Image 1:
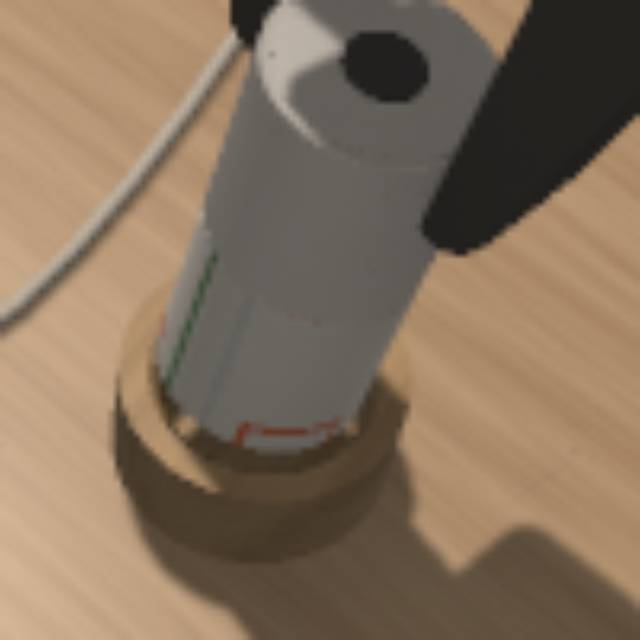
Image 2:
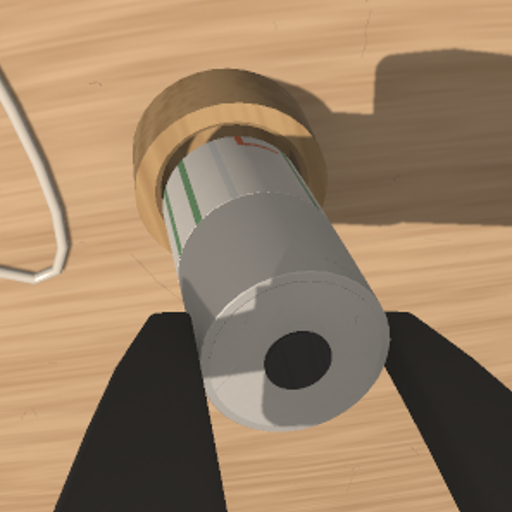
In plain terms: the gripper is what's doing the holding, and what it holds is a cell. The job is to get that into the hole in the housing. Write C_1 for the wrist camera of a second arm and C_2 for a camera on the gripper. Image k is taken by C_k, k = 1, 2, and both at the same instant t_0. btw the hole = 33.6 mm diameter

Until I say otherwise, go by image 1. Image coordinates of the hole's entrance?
(264, 374)

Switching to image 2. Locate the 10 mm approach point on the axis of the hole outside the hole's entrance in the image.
(238, 214)

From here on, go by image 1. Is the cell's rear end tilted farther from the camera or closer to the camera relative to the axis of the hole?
Farther

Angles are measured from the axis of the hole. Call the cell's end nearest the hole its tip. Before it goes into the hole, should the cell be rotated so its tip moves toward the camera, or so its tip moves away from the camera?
It should be rotated so its tip moves away from the camera.

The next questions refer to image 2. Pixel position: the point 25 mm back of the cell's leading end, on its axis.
(255, 254)

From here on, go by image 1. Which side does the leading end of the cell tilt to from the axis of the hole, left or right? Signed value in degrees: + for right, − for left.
-7

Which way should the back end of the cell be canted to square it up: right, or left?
It should be canted left.

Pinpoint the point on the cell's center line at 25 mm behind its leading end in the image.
(306, 256)

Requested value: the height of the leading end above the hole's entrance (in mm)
4

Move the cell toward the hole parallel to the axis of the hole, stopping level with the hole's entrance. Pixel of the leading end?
(258, 377)

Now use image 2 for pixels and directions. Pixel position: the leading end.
(233, 202)

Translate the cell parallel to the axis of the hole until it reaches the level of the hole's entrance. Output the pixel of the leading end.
(231, 194)

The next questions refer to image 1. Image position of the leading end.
(261, 364)

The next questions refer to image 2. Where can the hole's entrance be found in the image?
(232, 190)

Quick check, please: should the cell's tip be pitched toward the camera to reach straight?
Yes

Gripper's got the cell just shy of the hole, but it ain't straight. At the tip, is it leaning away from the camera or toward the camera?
Away

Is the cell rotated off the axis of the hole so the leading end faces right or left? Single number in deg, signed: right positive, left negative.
-4

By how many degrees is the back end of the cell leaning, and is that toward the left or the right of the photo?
4°, toward the right.
